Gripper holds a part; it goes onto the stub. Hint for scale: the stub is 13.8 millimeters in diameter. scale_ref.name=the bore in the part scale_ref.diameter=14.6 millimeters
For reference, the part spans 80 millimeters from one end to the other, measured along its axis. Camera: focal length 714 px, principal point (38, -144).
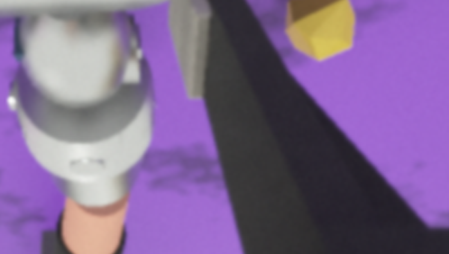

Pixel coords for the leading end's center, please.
(94, 157)
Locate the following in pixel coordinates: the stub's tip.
(99, 184)
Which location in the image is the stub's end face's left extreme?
(68, 177)
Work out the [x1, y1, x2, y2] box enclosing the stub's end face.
[68, 155, 130, 216]
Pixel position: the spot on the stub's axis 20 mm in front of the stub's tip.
(107, 136)
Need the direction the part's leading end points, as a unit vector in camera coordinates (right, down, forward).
[0.12, 0.73, 0.67]
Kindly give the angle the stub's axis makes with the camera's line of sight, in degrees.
27.4°
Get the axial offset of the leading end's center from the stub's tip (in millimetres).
12.5 mm
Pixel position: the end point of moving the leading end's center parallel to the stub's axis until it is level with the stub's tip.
(89, 186)
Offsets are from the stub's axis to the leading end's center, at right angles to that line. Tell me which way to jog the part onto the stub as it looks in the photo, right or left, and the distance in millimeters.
Right, 2.0 millimeters
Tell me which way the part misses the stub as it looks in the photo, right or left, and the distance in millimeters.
Left, 2.0 millimeters
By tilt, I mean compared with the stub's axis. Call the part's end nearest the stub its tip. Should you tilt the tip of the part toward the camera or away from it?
toward
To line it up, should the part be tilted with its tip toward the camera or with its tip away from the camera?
Tilt it 6.1° with its tip toward the camera.
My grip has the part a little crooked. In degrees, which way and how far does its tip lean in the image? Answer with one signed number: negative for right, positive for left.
-7.9°
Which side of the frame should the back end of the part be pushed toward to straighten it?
Right
